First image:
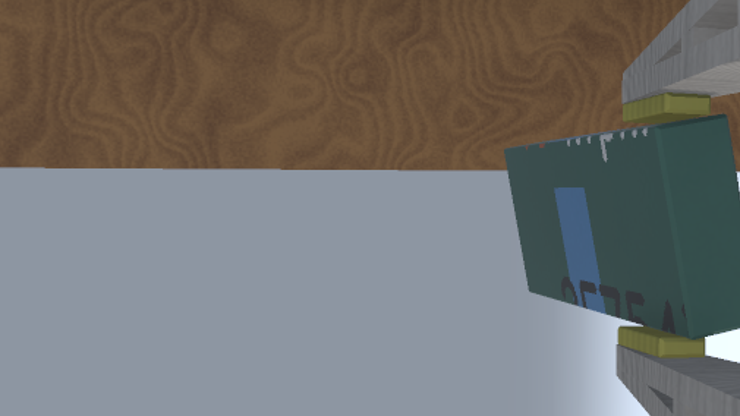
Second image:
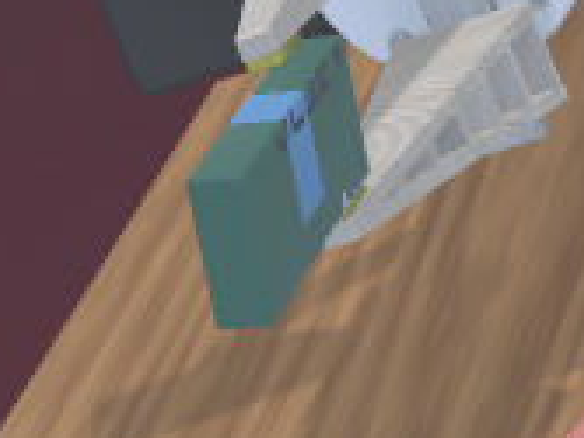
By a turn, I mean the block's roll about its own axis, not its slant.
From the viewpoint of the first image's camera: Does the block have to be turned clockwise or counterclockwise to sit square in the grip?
Clockwise

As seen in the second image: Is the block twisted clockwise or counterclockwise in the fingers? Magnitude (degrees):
12° clockwise

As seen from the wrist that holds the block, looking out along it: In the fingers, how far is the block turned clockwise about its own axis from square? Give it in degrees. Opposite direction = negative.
-12
